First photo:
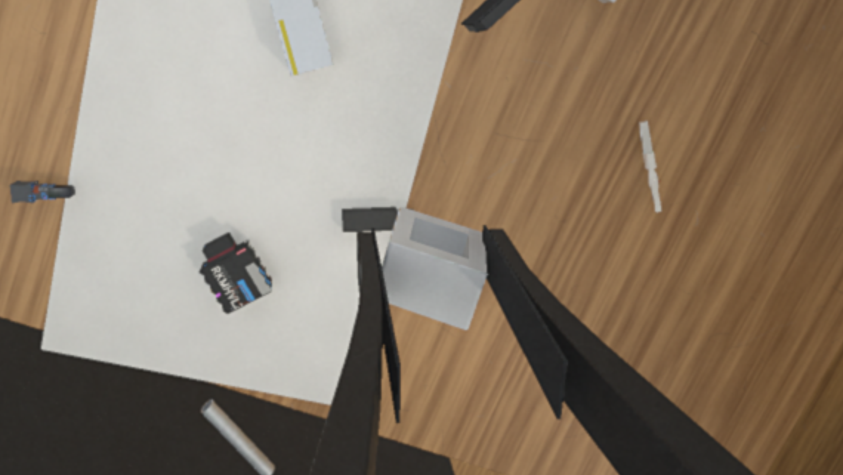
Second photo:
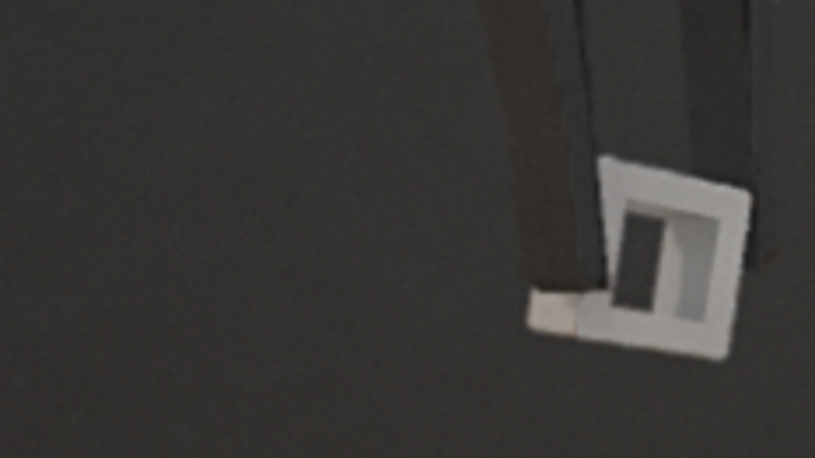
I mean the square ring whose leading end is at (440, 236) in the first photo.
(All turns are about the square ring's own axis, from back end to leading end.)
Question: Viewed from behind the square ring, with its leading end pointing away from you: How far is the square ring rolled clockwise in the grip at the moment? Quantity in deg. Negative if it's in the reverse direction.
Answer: -15

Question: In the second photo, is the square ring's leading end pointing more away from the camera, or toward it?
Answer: Toward
